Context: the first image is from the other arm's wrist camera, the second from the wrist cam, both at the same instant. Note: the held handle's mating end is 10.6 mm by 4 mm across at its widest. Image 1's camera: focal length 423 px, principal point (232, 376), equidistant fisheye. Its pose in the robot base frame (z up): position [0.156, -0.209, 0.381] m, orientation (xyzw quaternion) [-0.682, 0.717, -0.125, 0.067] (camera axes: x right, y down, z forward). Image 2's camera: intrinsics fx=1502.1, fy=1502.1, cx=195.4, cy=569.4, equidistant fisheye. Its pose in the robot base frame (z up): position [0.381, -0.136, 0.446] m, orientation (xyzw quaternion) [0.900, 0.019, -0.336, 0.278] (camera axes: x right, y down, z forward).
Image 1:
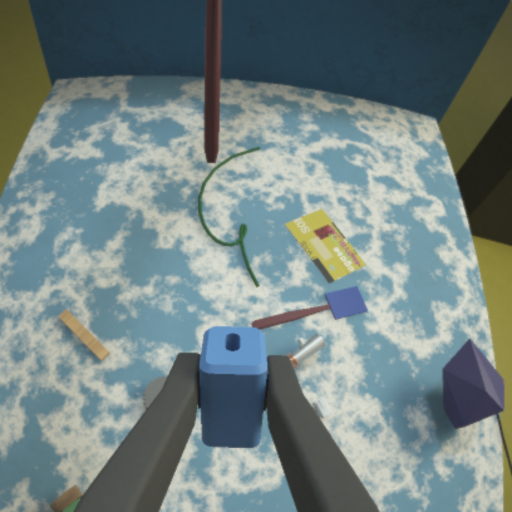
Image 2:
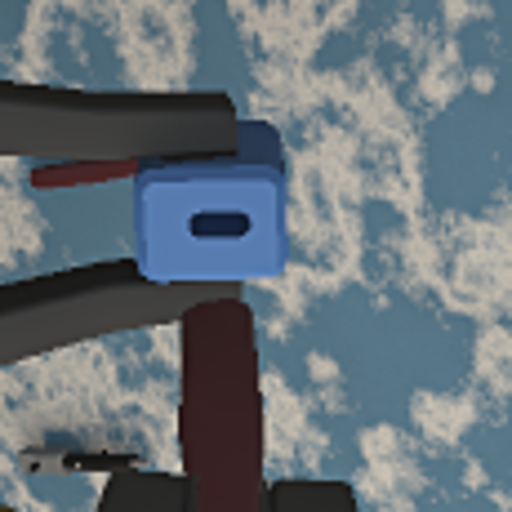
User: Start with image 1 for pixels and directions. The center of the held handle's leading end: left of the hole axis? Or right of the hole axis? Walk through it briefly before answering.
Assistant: Leading end at (211, 162), hole at (232, 341)
Gap along the axis ≈ 61.8 mm
Pushed straight in, it lands at (210, 341)
Its miss has a component of 21.8 px left
Scale that way ≈ 2.85 px/mm
Offset = 21.8 / 2.85 = 7.6 mm
Answer: Left
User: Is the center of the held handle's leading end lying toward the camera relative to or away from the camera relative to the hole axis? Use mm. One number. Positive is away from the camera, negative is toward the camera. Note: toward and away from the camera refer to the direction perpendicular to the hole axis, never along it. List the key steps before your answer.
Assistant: Image 1: leading end at (211, 162), hole at (232, 341)
Image 2: leading end at (216, 307), hole at (219, 225)
Let g be the gap along the axis, d the offset away from image 1's camera, and s the offset to the right in image 1
s ≈ -7.7 mm
In image 1 it looks 52.2 mm out along the axis: 0.84 g + 0.53 d + 0.02 s = 52.2
In image 2 it looks -0.3 mm across the axis (right is positive): 1.0 d + 0.08 s = -0.3
Solving: g = 62.1 mm, d = 0.3 mm
Answer: +0.3
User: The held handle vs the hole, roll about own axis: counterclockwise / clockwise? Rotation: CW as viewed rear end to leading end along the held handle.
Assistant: Counterclockwise
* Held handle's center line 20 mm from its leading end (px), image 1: (211, 95)
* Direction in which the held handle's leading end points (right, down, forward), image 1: [-0.02, 0.81, 0.58]
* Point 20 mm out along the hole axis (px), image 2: (219, 260)
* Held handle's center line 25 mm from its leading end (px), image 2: (219, 376)
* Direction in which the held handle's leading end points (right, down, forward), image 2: [0.00, -0.52, 0.85]
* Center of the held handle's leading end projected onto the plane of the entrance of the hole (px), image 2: (218, 185)
